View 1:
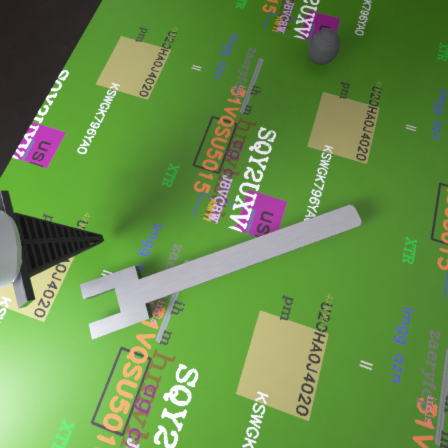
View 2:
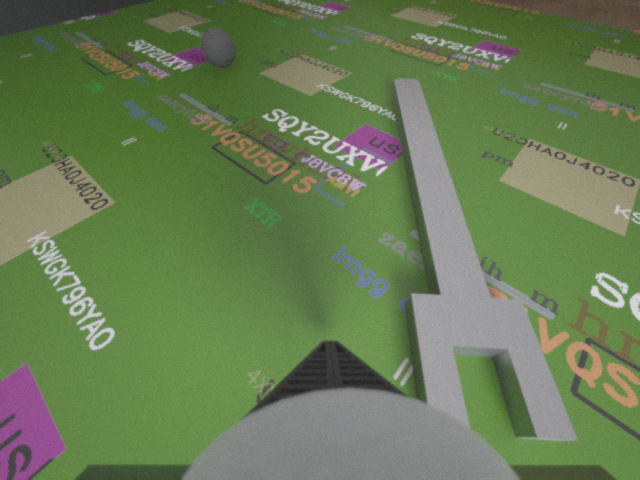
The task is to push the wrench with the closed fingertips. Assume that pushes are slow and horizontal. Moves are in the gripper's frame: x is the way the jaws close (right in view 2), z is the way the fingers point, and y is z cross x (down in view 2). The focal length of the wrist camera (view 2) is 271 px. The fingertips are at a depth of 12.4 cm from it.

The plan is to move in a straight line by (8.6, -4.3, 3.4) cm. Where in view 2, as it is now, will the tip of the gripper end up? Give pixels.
(476, 248)

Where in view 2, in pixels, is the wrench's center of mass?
(432, 196)

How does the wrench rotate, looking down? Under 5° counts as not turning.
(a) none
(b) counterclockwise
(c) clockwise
b

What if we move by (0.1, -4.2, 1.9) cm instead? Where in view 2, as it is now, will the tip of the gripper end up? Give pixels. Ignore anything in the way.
(330, 252)

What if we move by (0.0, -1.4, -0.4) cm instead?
(330, 319)

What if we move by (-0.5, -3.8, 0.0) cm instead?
(318, 263)
